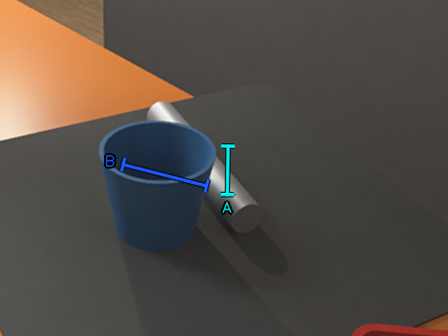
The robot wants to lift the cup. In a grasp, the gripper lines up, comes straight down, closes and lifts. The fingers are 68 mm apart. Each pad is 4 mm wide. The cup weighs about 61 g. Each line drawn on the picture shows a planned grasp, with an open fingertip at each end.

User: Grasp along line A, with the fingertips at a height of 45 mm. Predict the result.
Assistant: The fingers miss it, and close on air.
